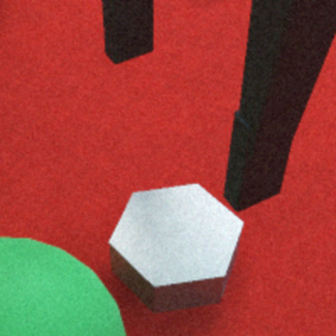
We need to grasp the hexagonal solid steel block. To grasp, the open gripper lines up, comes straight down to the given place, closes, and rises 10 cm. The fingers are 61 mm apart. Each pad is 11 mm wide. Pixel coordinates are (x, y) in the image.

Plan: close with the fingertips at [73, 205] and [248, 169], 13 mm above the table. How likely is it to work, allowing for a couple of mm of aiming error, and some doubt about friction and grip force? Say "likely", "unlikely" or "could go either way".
could go either way
